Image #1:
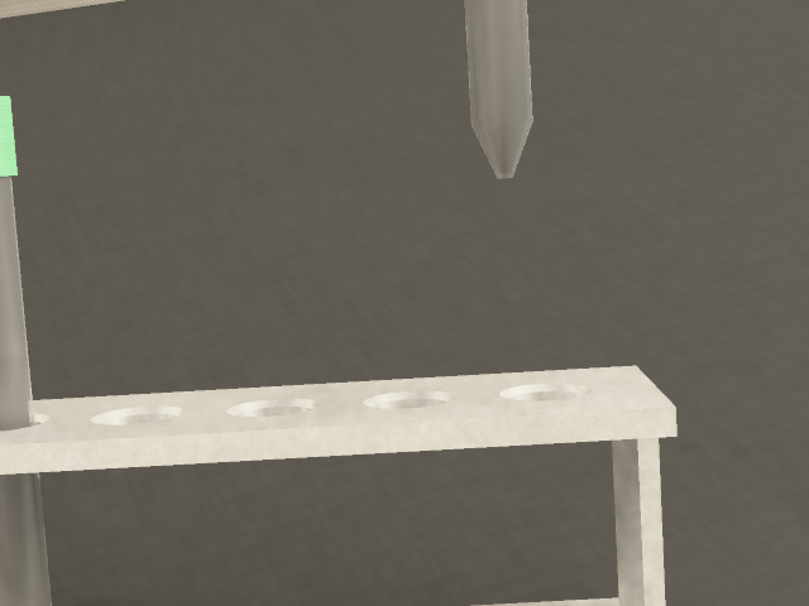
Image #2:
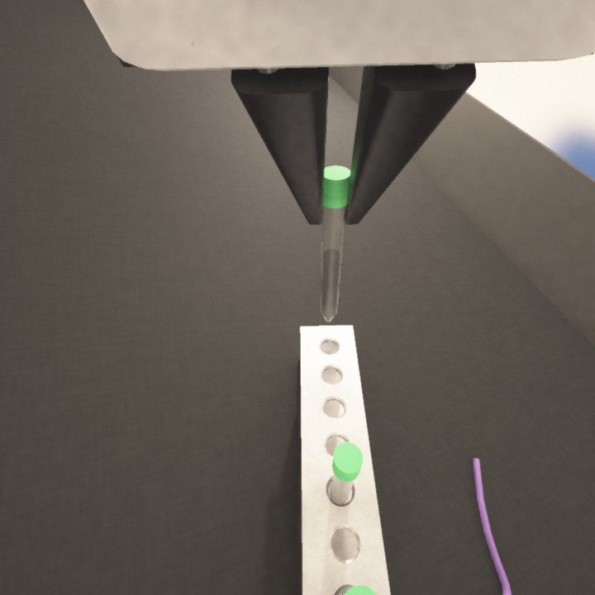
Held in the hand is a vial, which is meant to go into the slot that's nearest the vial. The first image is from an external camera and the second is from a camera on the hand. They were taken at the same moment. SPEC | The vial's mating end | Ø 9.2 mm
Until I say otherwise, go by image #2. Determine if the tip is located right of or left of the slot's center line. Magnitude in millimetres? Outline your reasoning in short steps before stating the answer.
Tip at (328, 320), slot at (329, 346)
Gap along the axis ≈ 32.7 mm
Pushed straight in, it lands at (326, 351)
Its miss has a component of 2.3 px left
Scale that way ≈ 1.54 px/mm
Offset = 2.3 / 1.54 = 1.5 mm
Answer: 1.5 mm left

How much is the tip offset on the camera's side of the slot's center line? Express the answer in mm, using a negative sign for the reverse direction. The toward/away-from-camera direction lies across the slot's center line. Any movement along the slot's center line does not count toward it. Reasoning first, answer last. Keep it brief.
Image #2: tip at (328, 320), slot at (329, 346)
Image #1: tip at (504, 178), slot at (545, 391)
Let g be the gap along the axis, d the offset away from image #2's camera, and s the offset to the right in image #2
s ≈ -1.5 mm
In image #2 it looks 14.6 mm out along the axis: 0.56 g + 0.83 d + 0.01 s = 14.6
In image #1 it looks 32.4 mm out along the axis: 0.98 g - 0.01 d - 0.18 s = 32.4
Solving: g = 32.7 mm, d = -4.5 mm
Answer: 4.5
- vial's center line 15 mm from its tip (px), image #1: (499, 78)
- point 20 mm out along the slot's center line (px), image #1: (539, 261)
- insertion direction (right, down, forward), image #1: [0.06, 0.99, 0.11]
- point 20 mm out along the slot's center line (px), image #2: (330, 327)
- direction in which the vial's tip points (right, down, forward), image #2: [0.03, 0.68, 0.74]
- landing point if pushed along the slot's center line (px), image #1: (516, 391)

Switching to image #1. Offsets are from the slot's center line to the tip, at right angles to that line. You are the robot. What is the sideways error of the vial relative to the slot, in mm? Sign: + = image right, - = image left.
-4.5 mm

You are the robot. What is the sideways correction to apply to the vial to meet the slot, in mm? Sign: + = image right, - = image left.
+4.5 mm
